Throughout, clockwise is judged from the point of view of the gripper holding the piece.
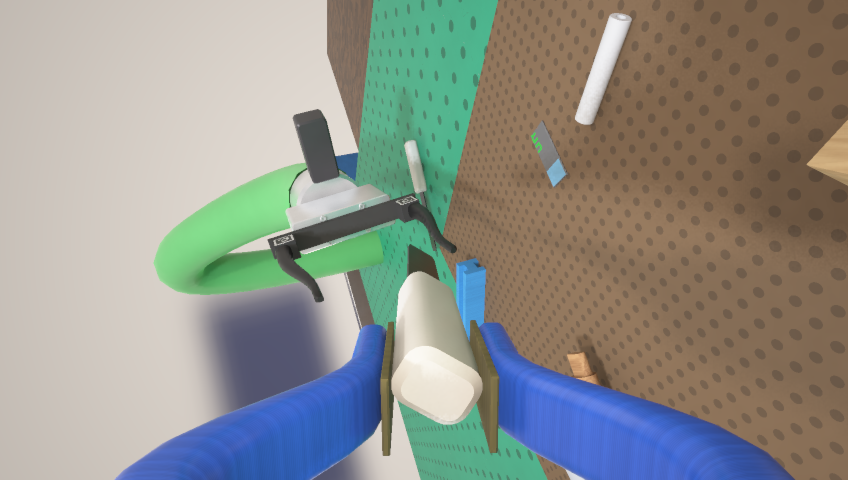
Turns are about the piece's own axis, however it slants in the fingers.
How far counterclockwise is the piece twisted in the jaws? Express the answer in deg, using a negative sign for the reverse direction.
-32

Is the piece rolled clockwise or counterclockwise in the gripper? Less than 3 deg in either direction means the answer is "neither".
clockwise
